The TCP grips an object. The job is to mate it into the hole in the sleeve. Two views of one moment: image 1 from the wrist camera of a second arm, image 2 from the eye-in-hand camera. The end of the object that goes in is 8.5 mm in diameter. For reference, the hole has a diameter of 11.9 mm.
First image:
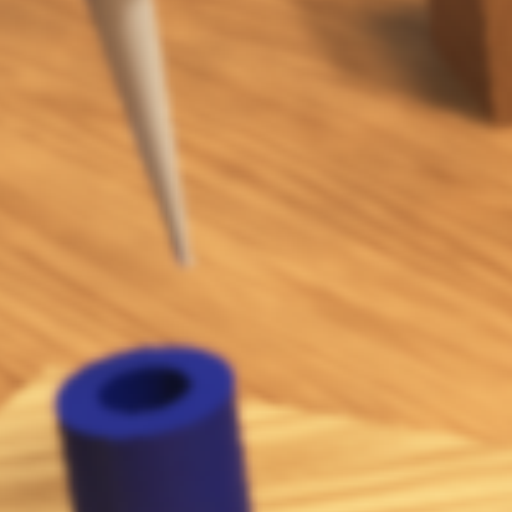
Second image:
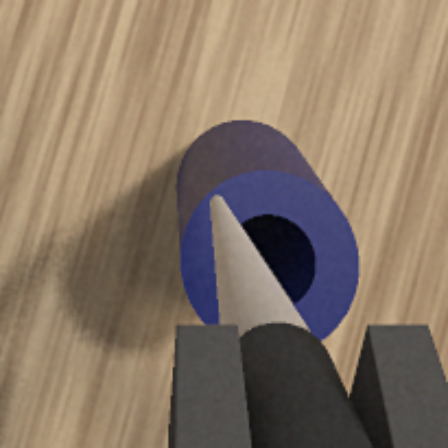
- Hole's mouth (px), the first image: (144, 389)
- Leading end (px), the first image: (185, 264)
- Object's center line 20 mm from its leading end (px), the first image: (151, 131)
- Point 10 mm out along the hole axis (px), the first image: (133, 319)
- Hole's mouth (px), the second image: (269, 262)
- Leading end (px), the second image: (217, 202)
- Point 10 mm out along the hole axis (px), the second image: (277, 284)
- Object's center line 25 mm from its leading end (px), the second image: (245, 285)
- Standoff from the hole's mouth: 11.8 mm
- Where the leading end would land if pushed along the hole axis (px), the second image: (212, 183)
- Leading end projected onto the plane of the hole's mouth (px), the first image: (196, 344)
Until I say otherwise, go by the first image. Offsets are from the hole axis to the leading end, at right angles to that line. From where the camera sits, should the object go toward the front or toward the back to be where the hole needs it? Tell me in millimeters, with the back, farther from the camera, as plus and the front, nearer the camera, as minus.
-9.5 mm
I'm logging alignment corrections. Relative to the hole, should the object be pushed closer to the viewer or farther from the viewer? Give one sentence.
It should be pushed closer to the viewer.
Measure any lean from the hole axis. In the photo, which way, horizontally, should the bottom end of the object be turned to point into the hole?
Left
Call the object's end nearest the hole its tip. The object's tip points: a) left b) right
b
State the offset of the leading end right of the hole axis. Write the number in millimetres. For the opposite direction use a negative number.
+7.3
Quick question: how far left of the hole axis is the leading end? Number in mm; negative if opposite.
-7.3
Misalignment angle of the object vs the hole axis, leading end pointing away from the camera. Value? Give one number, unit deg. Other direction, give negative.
+5
